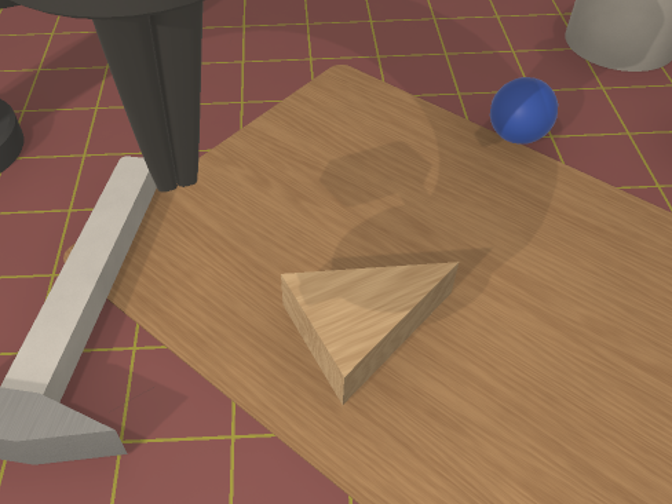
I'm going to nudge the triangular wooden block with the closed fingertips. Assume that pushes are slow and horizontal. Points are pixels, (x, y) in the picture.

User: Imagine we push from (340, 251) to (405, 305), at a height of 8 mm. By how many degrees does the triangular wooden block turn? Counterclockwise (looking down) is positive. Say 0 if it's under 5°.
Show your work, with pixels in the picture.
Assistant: In the picture, it goes mostly right.
The center of mass is at (361, 316). Projected to the push's height, it's at (360, 322).
The push's line passes above the center of mass.
Pushing right, above the center of mass, turns it clockwise.
Answer: -32
